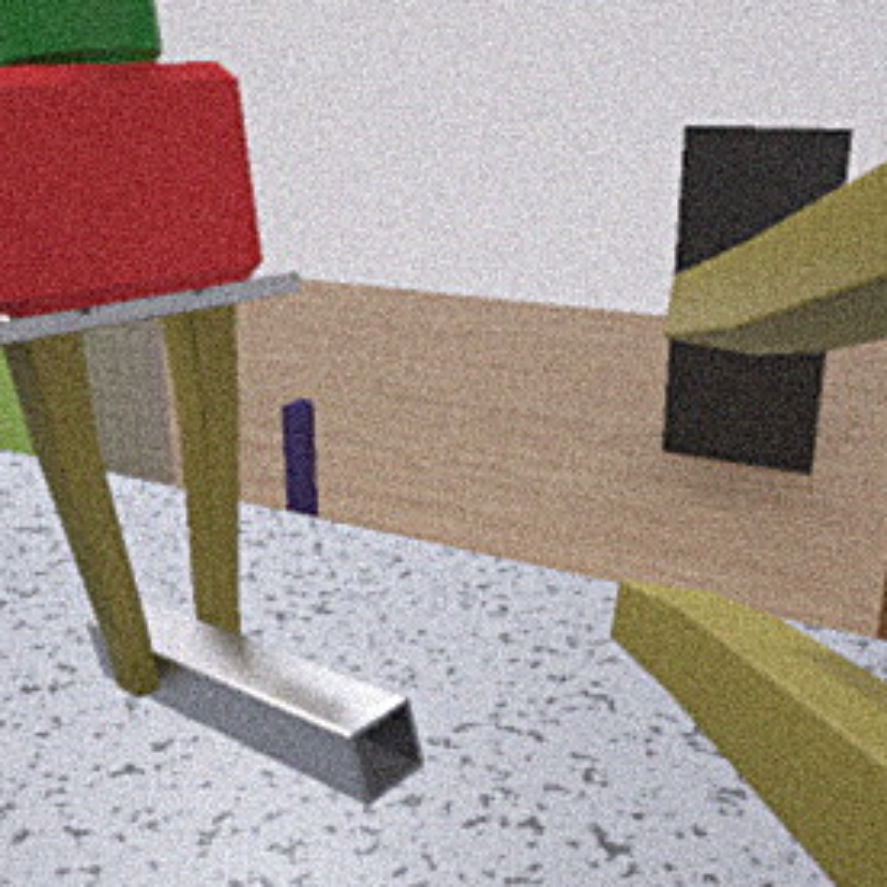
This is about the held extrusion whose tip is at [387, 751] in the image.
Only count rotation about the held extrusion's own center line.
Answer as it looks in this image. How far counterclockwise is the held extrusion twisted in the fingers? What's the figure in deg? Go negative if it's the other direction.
8
